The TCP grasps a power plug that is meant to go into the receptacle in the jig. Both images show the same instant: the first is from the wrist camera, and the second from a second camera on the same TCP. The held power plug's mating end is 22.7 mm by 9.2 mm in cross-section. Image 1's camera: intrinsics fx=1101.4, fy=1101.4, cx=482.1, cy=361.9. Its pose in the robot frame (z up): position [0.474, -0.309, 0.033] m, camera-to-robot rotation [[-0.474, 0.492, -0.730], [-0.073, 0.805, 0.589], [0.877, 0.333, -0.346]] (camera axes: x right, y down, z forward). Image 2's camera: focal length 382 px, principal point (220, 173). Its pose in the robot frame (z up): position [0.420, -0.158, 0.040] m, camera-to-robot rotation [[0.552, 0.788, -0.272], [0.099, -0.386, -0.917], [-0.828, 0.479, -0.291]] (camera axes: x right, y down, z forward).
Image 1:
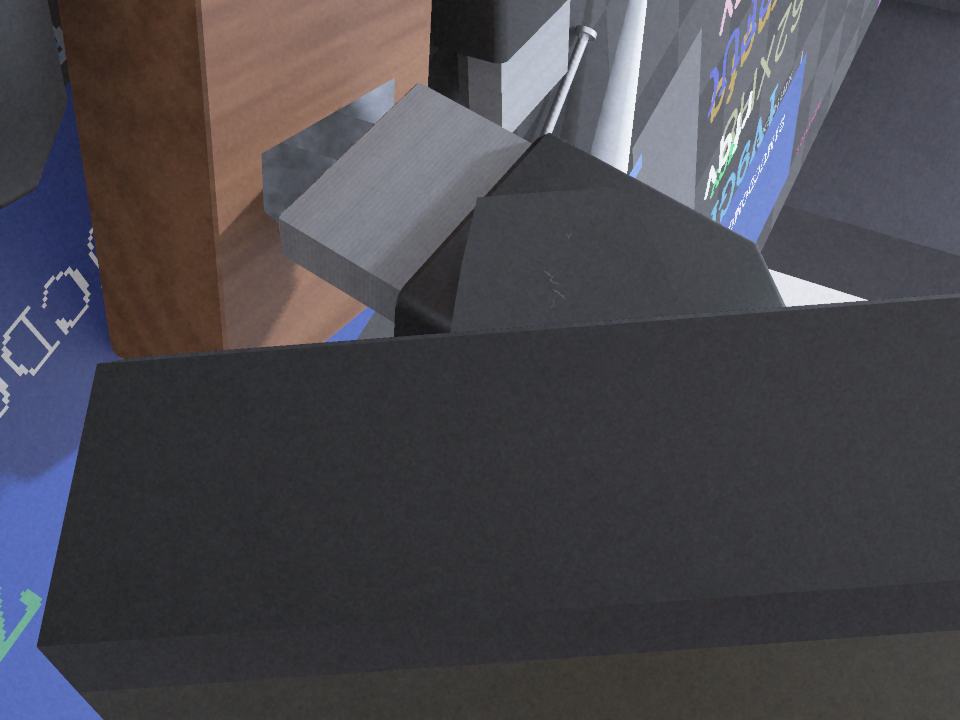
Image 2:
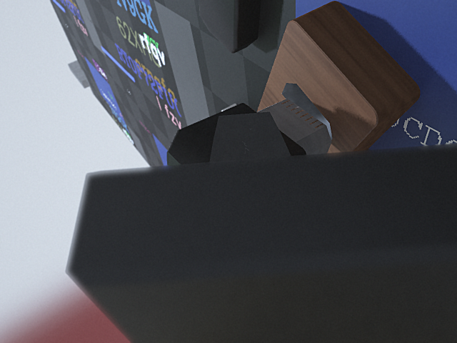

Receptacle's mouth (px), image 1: (333, 157)
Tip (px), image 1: (350, 177)
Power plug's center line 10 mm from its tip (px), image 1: (432, 224)
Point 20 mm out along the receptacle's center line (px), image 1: (503, 212)
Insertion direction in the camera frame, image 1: [-0.88, -0.33, 0.35]
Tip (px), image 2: (303, 123)
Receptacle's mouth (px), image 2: (307, 111)
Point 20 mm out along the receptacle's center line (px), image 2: (256, 140)
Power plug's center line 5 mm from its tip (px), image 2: (292, 128)
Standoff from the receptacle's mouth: 3.8 mm
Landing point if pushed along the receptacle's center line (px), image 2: (312, 117)
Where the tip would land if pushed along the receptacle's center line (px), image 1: (319, 166)

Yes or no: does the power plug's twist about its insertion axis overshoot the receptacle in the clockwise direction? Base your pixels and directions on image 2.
No

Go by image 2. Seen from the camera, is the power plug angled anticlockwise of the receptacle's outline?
Yes

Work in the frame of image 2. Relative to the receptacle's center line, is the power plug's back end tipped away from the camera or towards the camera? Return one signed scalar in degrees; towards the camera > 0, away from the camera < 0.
12

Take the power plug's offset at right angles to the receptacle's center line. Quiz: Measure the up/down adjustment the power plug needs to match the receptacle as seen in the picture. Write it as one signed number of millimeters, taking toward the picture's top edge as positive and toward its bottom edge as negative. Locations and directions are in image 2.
+2.4 mm

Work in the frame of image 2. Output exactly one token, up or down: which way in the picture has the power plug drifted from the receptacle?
down

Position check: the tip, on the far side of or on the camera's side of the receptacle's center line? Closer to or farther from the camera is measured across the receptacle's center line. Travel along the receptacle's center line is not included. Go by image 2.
Camera's side

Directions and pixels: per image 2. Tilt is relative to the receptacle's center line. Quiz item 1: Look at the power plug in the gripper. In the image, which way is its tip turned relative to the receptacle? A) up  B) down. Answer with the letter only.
B

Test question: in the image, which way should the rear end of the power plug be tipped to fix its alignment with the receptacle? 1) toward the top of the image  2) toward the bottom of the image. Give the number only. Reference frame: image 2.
2

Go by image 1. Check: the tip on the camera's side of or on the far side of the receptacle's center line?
Camera's side

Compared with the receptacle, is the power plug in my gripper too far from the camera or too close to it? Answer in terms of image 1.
It's too close to the camera.

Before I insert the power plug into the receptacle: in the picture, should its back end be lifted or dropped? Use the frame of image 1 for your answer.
Lifted

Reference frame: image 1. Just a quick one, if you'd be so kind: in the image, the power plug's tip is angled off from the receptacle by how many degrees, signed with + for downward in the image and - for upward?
-11°
